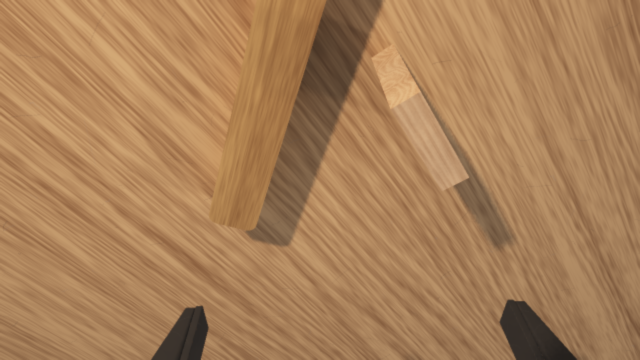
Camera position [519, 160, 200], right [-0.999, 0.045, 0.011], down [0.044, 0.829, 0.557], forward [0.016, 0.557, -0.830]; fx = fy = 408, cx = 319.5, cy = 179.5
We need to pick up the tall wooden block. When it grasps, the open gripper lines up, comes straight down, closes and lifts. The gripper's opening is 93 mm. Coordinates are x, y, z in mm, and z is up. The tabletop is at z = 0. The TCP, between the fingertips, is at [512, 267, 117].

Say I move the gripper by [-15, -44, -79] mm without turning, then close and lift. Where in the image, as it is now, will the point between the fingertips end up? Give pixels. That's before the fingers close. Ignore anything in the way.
[375, 85]

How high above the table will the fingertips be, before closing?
37 mm

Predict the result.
A finger catches its edge, and pushes it aside.

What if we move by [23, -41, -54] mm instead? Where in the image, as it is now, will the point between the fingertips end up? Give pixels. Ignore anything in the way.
[280, 121]
